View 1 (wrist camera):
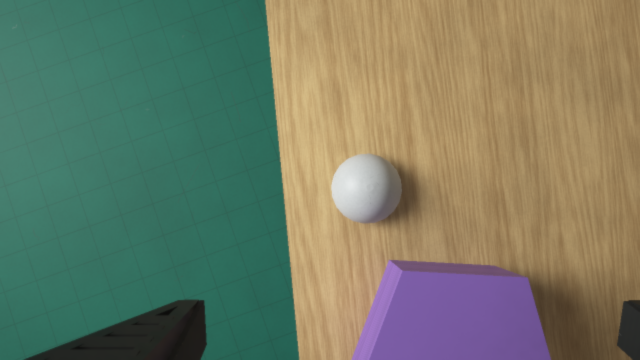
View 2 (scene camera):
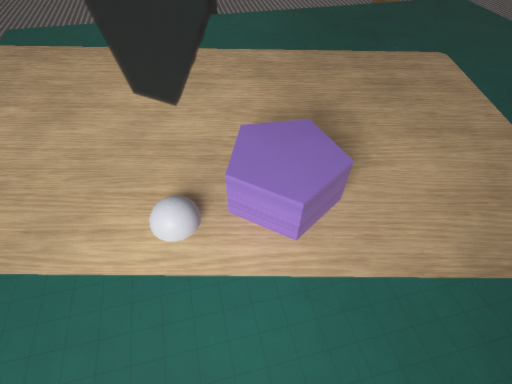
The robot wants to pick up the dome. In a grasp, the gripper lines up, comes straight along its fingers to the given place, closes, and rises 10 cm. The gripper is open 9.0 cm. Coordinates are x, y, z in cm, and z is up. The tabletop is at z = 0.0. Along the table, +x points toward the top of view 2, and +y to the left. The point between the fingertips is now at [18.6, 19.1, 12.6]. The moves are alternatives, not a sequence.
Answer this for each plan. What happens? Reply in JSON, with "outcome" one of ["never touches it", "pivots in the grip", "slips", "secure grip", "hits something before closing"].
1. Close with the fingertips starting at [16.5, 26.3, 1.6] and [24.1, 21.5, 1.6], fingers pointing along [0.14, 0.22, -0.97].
{"outcome": "never touches it"}
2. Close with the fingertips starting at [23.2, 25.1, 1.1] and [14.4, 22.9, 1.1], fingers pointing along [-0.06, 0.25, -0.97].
{"outcome": "slips"}
